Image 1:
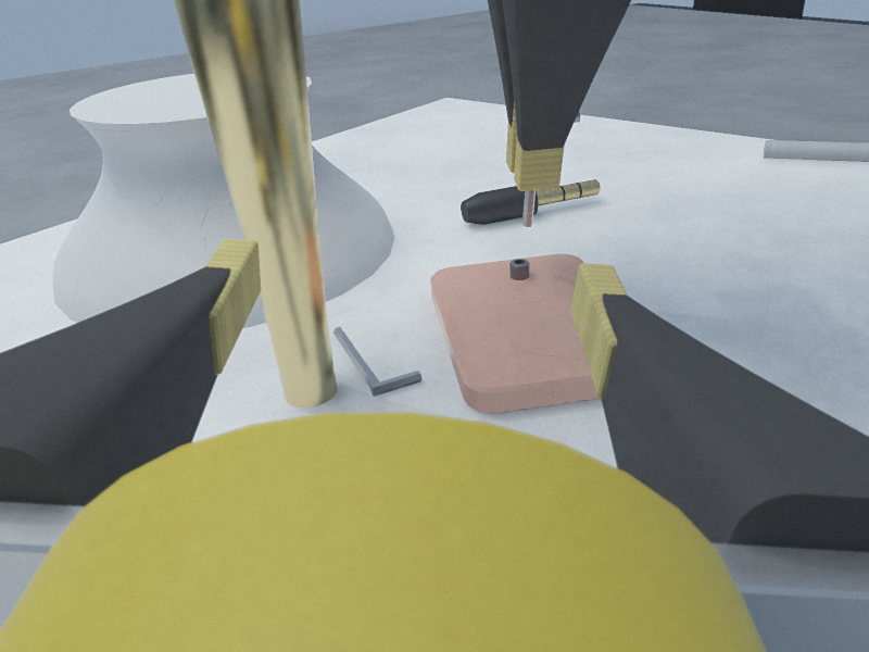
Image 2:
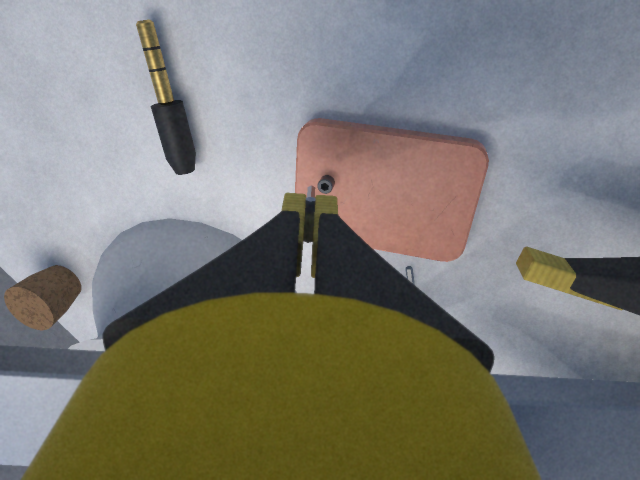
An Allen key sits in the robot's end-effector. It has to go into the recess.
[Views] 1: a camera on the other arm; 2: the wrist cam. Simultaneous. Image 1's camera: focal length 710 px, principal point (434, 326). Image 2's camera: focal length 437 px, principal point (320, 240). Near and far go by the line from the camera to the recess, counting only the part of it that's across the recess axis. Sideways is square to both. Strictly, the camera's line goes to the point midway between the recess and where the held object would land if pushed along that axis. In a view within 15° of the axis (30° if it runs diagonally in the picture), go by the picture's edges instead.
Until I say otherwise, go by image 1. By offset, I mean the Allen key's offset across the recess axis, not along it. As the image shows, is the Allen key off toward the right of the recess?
Yes
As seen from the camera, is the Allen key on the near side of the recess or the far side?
far
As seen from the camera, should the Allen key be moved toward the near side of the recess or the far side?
near
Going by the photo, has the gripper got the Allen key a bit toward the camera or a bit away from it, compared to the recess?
A bit away from the camera, 4 mm.
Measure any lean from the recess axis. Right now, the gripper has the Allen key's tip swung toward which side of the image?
Left
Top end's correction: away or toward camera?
away
